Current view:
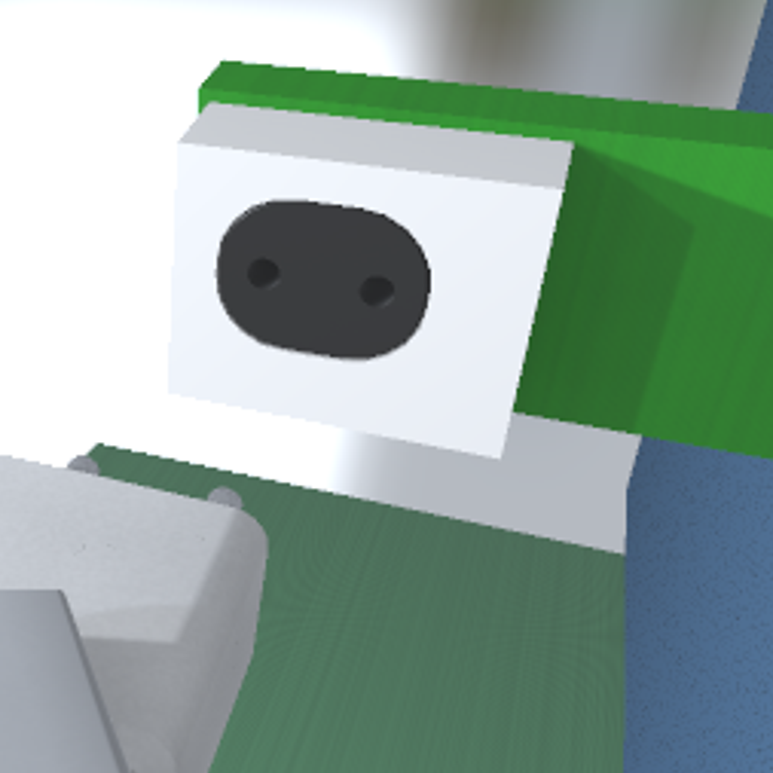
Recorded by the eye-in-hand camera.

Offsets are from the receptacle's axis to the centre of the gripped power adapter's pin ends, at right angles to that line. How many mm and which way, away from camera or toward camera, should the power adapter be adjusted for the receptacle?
1 mm away from the camera.

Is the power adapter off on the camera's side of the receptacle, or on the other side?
the camera's side

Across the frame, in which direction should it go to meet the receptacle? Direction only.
right

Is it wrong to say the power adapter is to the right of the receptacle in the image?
Yes

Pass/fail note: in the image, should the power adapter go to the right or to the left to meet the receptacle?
To the right

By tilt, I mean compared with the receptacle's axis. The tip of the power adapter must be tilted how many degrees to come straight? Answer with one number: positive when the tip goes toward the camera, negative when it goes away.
+2°

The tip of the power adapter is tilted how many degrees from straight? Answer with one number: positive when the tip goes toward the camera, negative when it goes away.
-2°

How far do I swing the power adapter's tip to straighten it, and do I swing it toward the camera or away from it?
2°, toward the camera
